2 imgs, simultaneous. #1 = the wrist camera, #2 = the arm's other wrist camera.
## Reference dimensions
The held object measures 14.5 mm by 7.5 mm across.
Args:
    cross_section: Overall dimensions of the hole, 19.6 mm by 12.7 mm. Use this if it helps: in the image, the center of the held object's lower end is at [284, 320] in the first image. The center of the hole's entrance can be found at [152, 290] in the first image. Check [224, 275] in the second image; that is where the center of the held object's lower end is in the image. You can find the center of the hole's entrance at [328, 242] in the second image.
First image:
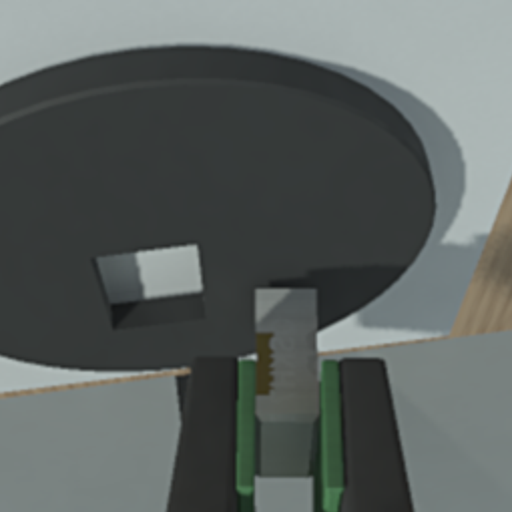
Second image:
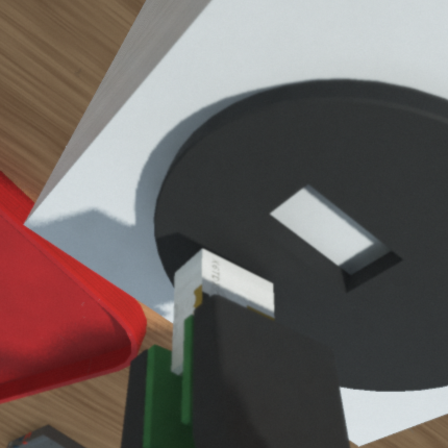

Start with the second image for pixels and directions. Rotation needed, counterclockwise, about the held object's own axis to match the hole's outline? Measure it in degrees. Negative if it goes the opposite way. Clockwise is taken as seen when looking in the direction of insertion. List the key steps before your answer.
Across its leading end, its midline runs from [192, 259] to [254, 290]
Matched to the hole, that would run from [191, 260] to [255, 289]
So it's rolled about 2° clockwise
Answer: 2
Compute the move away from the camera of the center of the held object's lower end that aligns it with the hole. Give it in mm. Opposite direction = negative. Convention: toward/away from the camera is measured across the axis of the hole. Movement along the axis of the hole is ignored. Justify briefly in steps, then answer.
The second image: leading end at [224, 275], hole at [328, 242]
The first image: leading end at [284, 320], hole at [152, 290]
Let g be the gap along the axis, d the offset away from the second image's camera, and s the offset to the right in the second image
s ≈ -14.3 mm
In the second image it looks 9.2 mm out along the axis: 0.73 g + 0.68 d + 0.05 s = 9.2
In the first image it looks 5.7 mm out along the axis: 0.88 g - 0.24 d - 0.41 s = 5.7
Solving: g = 2.9 mm, d = 11.4 mm
Answer: -11.4
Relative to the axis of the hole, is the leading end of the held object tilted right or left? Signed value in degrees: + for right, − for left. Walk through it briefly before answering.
Leading end at [224, 275]
10 mm back along its center line: [224, 324]
If it were straight, that would be at [207, 321]
The difference has a component of 16.6 px right
At about 6.31 px/mm, that's 16.6 / 6.31 = 2.6 mm
Its back end leans asin(2.6 / 10) = 15° that way, so its leading end points left
Answer: -15
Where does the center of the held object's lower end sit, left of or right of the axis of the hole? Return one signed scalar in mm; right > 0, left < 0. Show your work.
Leading end at [224, 275], hole at [328, 242]
Gap along the axis ≈ 2.9 mm
Pushed straight in, it lands at [228, 262]
Its miss has a component of 89.4 px left
Scale that way ≈ 6.25 px/mm
Offset = 89.4 / 6.25 = 14.3 mm
Answer: -14.3
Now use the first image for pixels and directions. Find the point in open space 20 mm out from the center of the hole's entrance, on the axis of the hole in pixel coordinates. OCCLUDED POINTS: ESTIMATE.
[168, 437]
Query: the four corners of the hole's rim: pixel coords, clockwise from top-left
[90, 258], [197, 245], [205, 318], [112, 330]
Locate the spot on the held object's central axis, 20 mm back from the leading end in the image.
[285, 447]
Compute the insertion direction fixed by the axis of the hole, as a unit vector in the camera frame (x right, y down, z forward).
[-0.13, -0.94, 0.33]
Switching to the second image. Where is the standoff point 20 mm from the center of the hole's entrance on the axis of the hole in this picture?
[301, 343]
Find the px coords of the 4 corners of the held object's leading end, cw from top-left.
[181, 269], [203, 249], [266, 281], [243, 299]
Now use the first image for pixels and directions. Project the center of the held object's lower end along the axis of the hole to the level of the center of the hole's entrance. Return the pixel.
[281, 301]
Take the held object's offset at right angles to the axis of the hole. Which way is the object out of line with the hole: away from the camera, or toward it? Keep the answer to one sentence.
It is out of line away from the camera.
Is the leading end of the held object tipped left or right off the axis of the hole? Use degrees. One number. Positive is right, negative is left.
7
